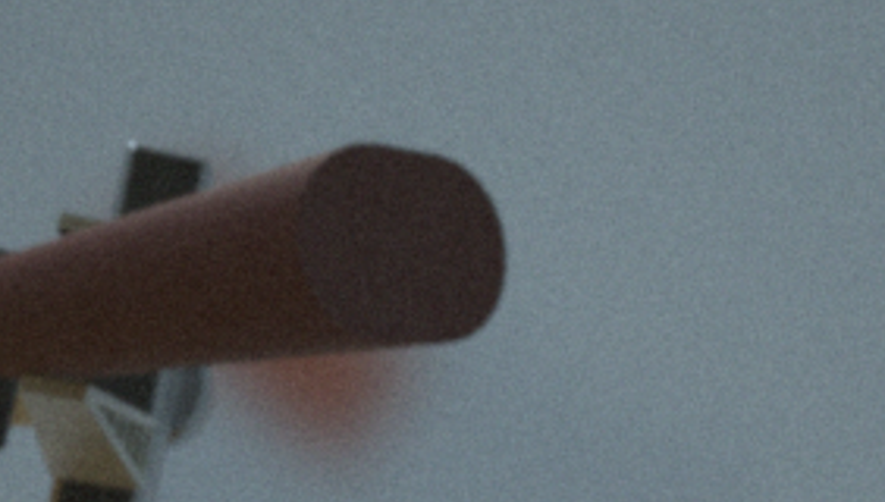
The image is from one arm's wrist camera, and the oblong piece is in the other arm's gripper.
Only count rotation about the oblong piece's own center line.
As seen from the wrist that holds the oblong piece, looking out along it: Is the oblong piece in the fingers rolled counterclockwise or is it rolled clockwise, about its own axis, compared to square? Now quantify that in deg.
13° clockwise
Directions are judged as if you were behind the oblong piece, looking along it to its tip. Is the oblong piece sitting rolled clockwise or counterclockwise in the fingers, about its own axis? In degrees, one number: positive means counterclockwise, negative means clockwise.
-13
